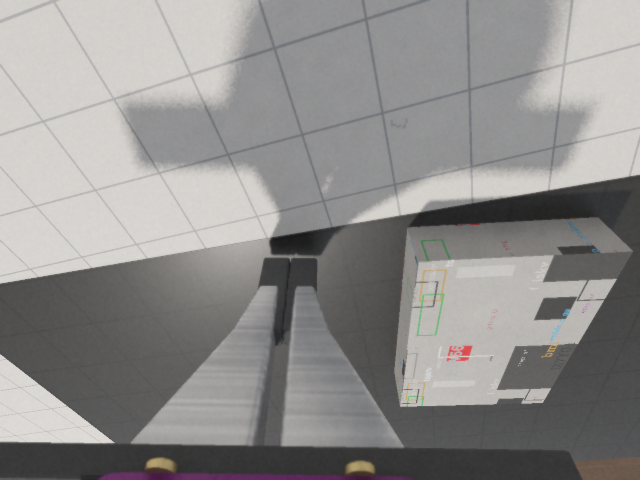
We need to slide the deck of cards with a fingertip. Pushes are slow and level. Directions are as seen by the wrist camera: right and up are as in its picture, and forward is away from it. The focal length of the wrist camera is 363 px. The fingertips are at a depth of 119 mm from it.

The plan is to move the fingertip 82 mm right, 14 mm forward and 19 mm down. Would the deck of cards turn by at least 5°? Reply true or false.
true
